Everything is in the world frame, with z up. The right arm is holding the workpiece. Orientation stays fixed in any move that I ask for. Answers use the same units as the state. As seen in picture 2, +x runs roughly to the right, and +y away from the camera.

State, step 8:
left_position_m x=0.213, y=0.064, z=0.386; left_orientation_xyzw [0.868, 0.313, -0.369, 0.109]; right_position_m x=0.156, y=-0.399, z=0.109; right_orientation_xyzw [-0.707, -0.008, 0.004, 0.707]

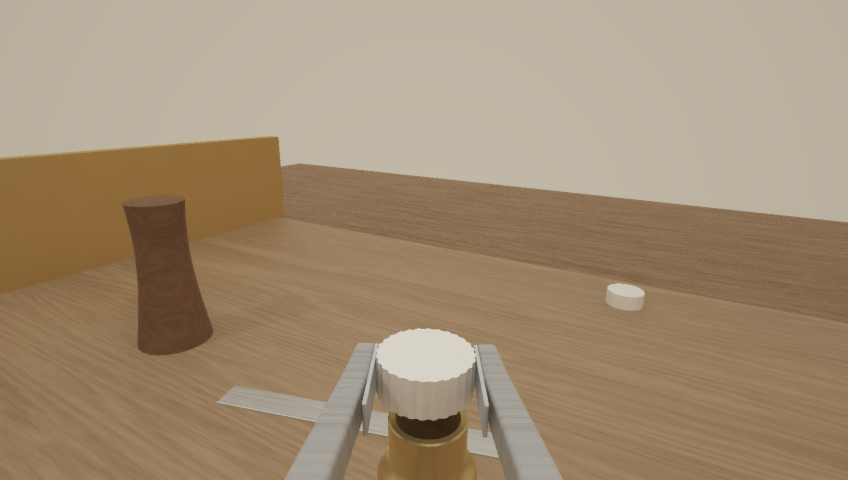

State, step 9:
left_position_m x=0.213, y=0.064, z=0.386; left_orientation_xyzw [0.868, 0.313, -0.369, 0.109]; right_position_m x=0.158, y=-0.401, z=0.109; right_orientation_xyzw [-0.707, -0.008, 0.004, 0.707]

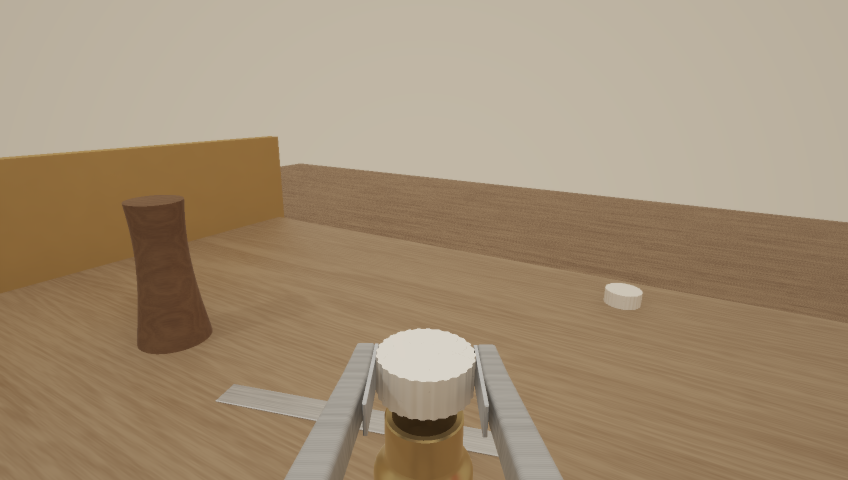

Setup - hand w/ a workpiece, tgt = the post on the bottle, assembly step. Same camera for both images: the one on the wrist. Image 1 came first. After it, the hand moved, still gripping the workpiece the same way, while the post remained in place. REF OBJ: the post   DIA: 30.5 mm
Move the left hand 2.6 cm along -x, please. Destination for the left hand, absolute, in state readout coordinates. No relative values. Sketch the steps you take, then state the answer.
Now at x=0.213, y=0.064, z=0.386
Move by x=-0.026, y=0.000, z=0.000
x: 0.213 - 0.026 = 0.187
y: 0.064 + 0.000 = 0.064
z: 0.386 + 0.000 = 0.386
=> x=0.187, y=0.064, z=0.386

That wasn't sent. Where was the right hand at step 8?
x=0.156, y=-0.399, z=0.109
